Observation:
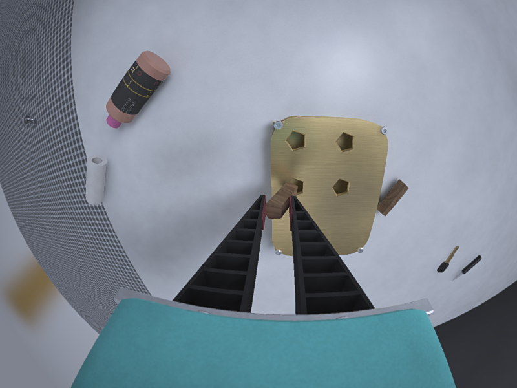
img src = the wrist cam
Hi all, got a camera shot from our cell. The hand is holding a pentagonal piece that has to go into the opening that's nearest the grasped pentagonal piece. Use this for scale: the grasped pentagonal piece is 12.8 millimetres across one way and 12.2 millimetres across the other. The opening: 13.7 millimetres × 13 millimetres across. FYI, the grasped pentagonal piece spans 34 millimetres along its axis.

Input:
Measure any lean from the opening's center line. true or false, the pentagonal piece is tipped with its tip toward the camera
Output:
false

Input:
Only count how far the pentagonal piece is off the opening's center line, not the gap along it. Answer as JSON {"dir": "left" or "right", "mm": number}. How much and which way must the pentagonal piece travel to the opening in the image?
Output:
{"dir": "right", "mm": 4}

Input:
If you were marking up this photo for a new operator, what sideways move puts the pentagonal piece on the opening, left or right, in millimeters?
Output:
Right, 4 mm

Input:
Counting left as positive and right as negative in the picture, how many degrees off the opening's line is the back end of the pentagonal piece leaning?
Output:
19°

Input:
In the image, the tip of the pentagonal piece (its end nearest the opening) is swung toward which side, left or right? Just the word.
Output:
right
